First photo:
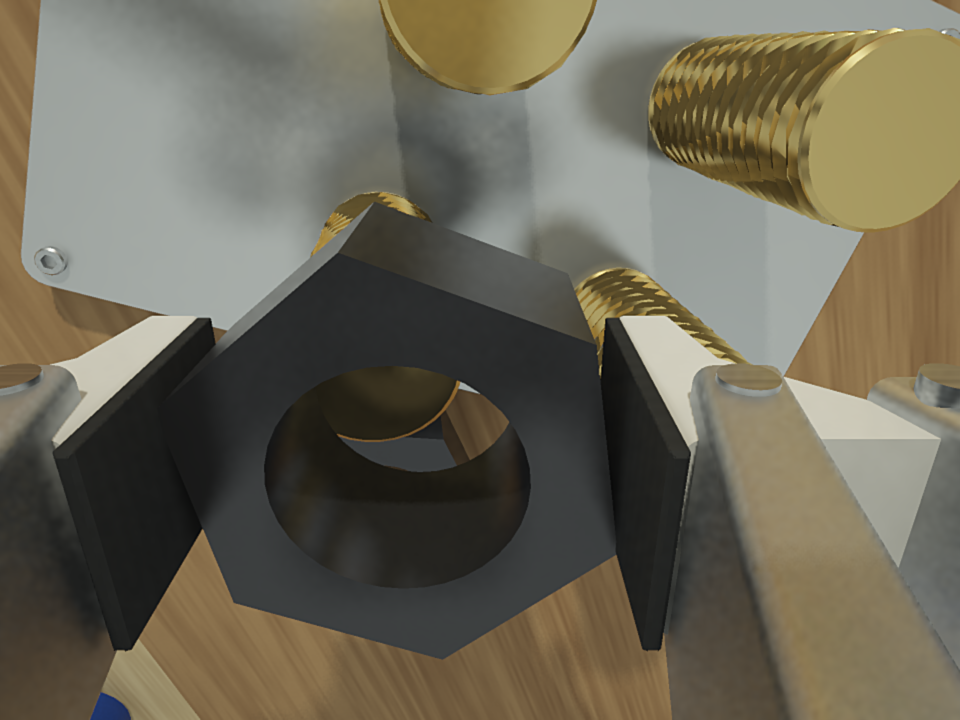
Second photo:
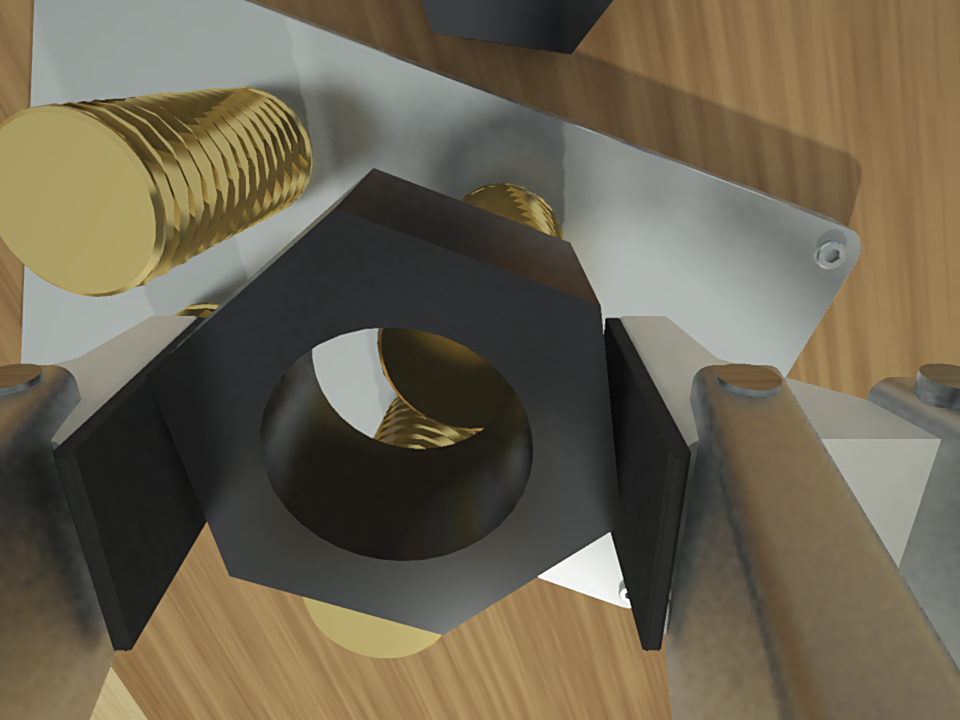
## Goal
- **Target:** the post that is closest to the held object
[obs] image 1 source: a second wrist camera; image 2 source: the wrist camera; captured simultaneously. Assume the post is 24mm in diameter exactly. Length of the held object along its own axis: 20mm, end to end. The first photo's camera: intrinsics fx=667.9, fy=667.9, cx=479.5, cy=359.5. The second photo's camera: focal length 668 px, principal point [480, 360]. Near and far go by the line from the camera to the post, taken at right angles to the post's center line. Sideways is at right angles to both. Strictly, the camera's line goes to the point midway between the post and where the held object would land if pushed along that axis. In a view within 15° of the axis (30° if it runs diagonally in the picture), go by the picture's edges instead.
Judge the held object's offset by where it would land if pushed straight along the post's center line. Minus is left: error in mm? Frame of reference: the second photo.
-5 mm
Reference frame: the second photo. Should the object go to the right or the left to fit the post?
It should go to the right.
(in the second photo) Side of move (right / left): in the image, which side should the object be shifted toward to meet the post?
Right
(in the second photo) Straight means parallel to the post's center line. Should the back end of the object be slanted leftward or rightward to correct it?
It should be slanted leftward.
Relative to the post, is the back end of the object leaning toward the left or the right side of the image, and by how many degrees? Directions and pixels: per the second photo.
Toward the right side, 6.3 degrees
